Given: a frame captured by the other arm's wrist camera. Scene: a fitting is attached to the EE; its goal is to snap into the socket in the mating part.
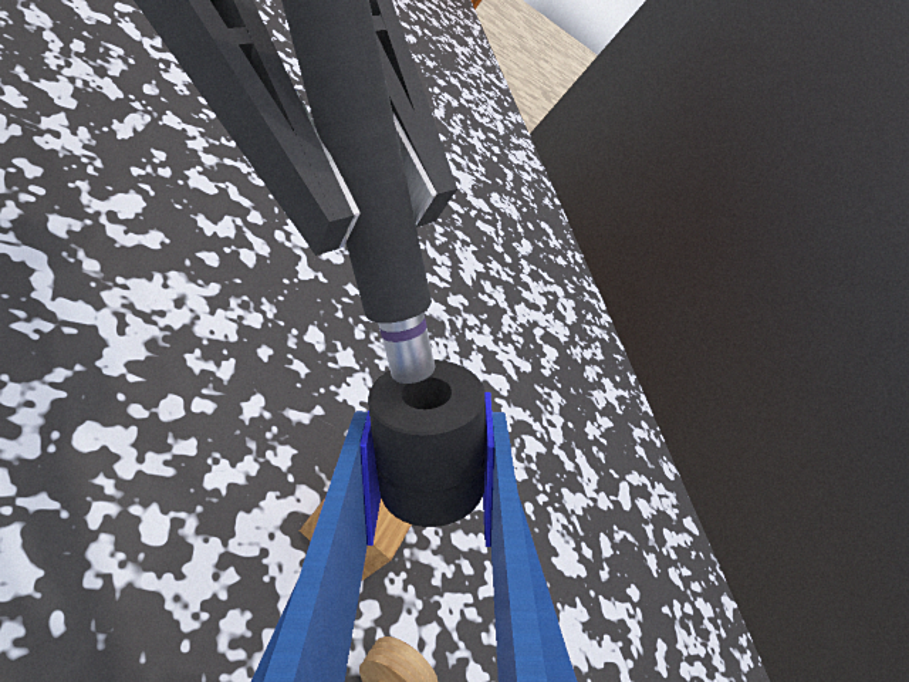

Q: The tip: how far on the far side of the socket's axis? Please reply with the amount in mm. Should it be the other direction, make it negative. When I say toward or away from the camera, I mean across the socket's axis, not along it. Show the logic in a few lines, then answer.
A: Tip at (413, 371), socket at (426, 392)
Gap along the axis ≈ 3.3 mm
Pushed straight in, it lands at (414, 386)
Its miss has a component of 6.8 px away from the camera
Scale that way ≈ 3.64 px/mm
Offset = 6.8 / 3.64 = 1.9 mm
=> 1.9
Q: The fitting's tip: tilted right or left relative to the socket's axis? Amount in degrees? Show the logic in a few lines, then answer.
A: Tip at (413, 371)
50 mm back along its center line: (339, 60)
If it were straight, that would be at (389, 61)
The difference has a component of 51.9 px left
At about 7.63 px/mm, that's 51.9 / 7.63 = 6.8 mm
Its back end leans asin(6.8 / 50) = 8° that way, so its tip points right
=> right, 8°
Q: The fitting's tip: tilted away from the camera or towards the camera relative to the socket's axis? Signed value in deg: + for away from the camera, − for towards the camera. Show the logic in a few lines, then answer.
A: If it were straight, the fitting would be seen about 53° from end-on
It's seen about 60° from end-on
Its back end leans 60 - 53 = 7° away from the camera, so its tip points towards the camera
=> -7
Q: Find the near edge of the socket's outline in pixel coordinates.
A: (427, 409)
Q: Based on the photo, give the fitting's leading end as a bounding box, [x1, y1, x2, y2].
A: [391, 360, 435, 384]
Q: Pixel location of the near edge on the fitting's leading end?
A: (413, 383)
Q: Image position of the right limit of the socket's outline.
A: (451, 391)
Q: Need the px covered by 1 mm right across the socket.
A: 5.8
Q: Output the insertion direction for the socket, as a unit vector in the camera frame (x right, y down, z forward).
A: [0.02, 0.82, 0.57]
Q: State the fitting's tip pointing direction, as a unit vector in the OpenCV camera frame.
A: [0.17, 0.87, 0.47]
